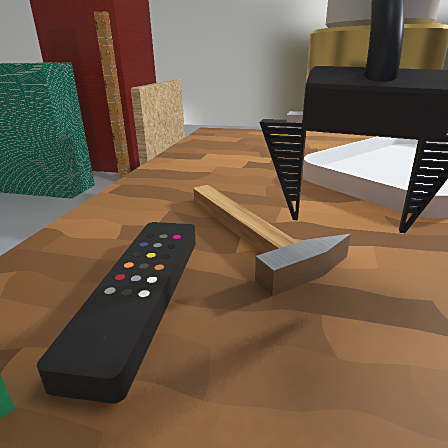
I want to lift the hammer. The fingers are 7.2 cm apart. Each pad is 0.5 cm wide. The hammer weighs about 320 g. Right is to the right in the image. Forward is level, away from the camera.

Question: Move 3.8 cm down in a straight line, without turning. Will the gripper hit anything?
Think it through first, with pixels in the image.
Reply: Path of the gripper's tip: (346, 225) to (339, 267)
Height above the table: 4.4 cm to 0.6 cm
After 2.2 cm, a finger hits the hammer at (295, 245).
Answer: Yes.
